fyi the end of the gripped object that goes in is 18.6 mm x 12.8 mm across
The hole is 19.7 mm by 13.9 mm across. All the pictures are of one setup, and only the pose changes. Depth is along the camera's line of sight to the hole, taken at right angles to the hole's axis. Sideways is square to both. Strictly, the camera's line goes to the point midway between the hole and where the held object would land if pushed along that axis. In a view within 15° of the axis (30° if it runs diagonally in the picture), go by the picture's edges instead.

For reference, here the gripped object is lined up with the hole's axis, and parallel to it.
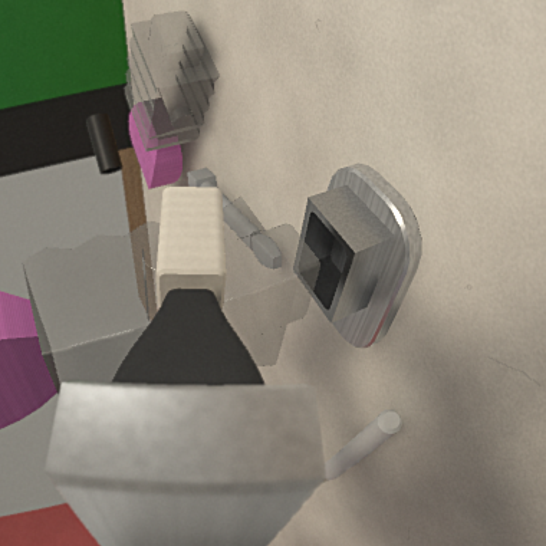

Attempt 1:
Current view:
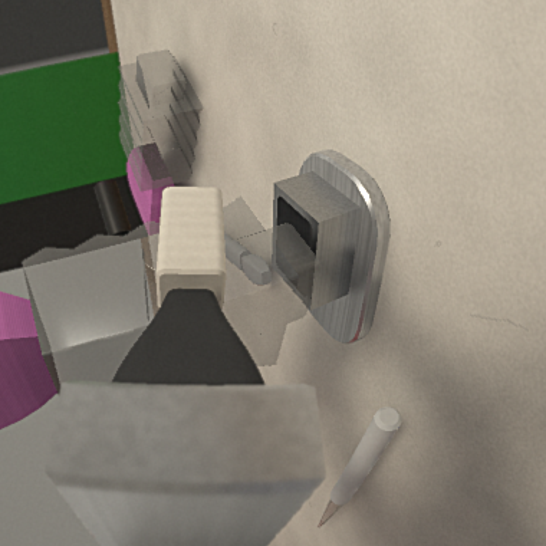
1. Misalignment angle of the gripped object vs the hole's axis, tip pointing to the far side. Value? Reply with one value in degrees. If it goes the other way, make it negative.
0
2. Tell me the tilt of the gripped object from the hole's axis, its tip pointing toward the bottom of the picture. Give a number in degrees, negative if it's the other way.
0
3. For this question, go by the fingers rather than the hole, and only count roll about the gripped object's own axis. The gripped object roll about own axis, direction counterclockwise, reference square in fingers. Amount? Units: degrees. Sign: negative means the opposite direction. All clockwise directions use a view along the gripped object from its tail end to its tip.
0
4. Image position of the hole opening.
(292, 247)

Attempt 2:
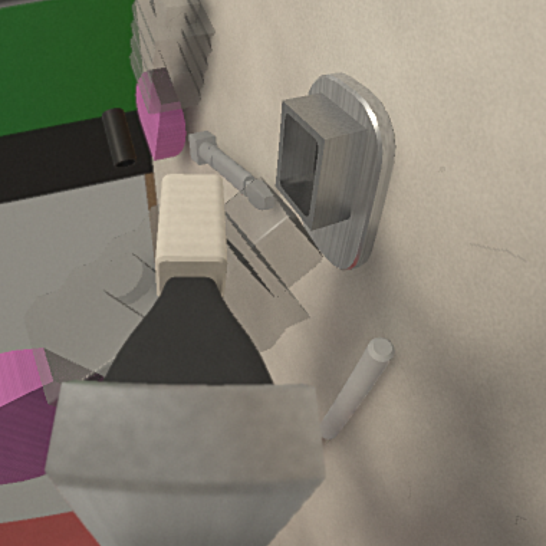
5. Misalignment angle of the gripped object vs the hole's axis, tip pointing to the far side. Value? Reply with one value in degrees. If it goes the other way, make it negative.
-19
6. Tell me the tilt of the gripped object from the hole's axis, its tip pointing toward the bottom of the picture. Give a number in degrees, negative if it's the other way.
-25
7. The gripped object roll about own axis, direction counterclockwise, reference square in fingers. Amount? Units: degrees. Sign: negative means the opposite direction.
2
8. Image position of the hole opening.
(297, 165)

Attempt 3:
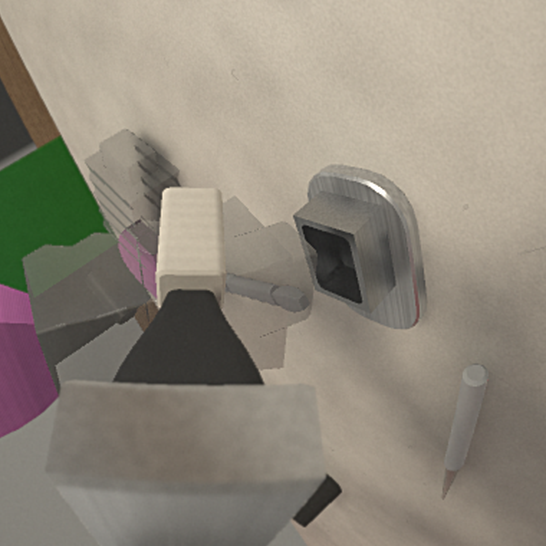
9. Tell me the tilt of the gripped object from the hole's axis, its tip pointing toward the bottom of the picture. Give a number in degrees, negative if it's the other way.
20
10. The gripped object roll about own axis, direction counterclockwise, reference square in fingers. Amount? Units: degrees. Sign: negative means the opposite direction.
11
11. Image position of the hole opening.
(332, 265)
